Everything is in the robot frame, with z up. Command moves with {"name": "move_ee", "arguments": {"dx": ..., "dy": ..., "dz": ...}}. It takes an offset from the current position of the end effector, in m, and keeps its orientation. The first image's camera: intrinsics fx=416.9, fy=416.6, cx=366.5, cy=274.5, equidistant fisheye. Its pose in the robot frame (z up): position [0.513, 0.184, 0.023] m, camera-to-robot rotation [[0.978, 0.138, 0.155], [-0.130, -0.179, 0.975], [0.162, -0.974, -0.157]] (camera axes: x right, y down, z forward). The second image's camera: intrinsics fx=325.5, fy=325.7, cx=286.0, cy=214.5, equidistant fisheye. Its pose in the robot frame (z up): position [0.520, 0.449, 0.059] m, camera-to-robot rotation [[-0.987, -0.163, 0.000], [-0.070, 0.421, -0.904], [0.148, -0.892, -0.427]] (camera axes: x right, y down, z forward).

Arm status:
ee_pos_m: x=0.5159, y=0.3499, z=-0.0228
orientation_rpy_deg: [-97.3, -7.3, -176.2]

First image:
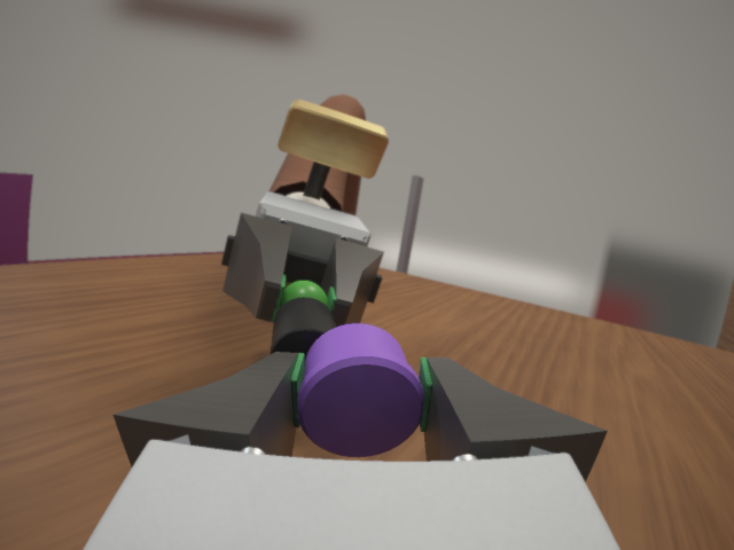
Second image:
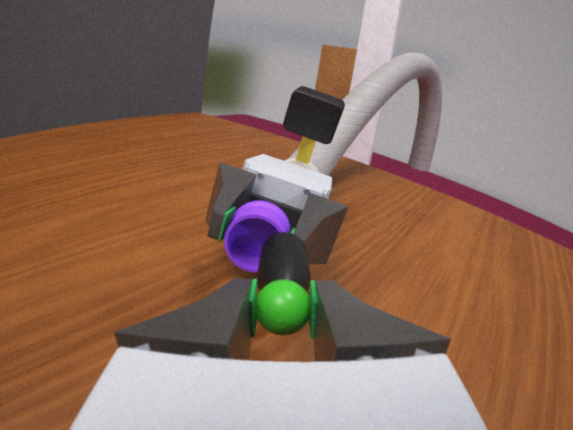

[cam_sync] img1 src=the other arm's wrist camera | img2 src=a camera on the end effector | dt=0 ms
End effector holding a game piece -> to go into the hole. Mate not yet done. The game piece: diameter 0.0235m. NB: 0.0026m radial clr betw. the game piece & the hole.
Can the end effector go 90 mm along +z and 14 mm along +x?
{"name": "move_ee", "arguments": {"dx": 0.0140, "dy": 0.0000, "dz": 0.0900}}
